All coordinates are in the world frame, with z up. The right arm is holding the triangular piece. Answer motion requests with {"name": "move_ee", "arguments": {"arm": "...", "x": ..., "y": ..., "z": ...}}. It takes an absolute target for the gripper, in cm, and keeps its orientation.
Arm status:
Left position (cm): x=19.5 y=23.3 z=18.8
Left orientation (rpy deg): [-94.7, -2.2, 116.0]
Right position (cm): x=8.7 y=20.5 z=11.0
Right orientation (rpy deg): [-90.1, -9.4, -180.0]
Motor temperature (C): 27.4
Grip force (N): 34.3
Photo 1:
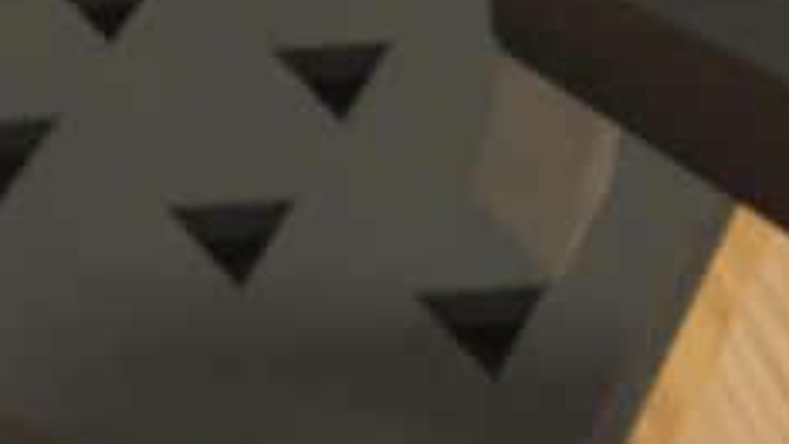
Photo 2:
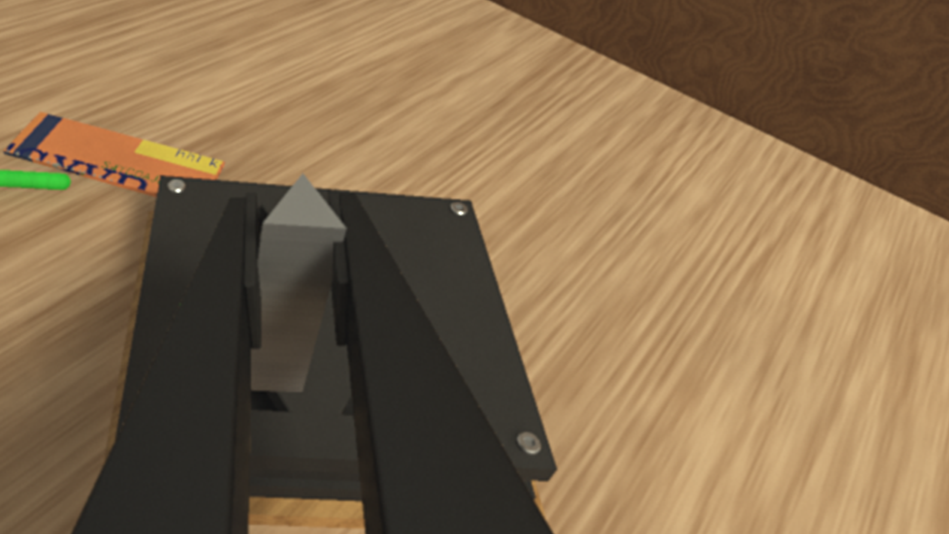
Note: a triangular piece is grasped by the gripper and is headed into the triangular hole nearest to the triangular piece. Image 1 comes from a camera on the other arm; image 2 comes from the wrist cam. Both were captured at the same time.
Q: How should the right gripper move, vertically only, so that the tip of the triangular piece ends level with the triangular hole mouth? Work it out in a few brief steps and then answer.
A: Now at x=8.7 y=20.5 z=11.0
Move by x=0.0 y=0.0 z=-1.6
x: 8.7 + 0.0 = 8.7
y: 20.5 + 0.0 = 20.5
z: 11.0 - 1.6 = 9.4
Final answer: {"name": "move_ee", "arguments": {"arm": "right", "x": 8.7, "y": 20.5, "z": 9.4}}
